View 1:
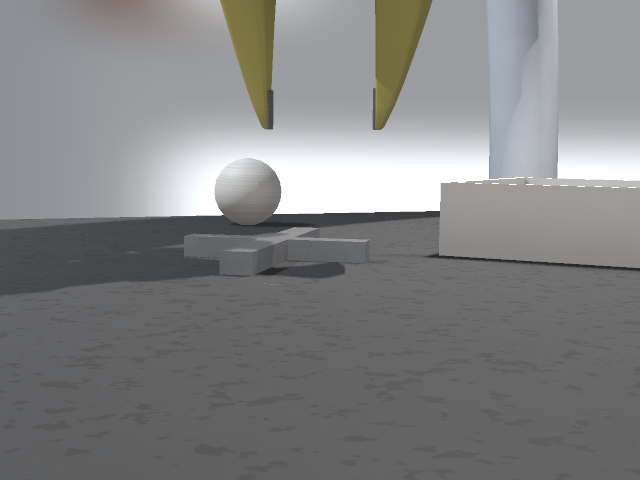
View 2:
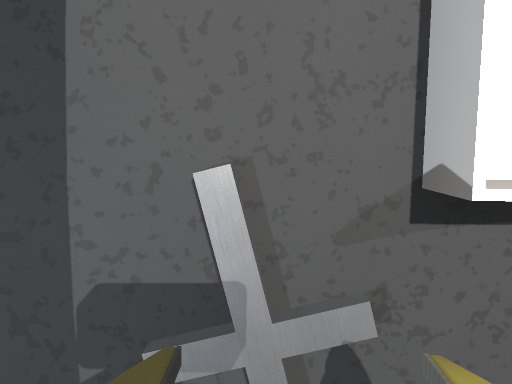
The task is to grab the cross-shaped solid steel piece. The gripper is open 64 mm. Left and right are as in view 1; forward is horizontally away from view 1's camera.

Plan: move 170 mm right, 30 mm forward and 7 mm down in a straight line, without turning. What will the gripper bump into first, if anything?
Nothing
